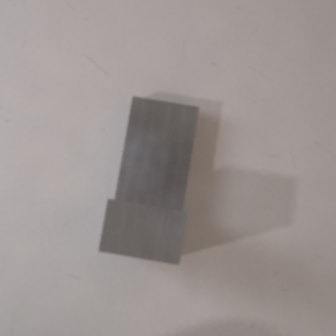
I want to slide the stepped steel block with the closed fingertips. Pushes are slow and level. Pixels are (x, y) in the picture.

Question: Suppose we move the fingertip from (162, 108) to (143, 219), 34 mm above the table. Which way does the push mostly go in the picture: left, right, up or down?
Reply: down

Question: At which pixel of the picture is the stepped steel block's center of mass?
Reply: (149, 201)

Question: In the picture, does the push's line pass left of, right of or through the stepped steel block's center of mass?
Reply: Through it

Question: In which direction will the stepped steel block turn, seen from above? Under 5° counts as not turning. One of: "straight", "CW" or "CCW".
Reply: straight
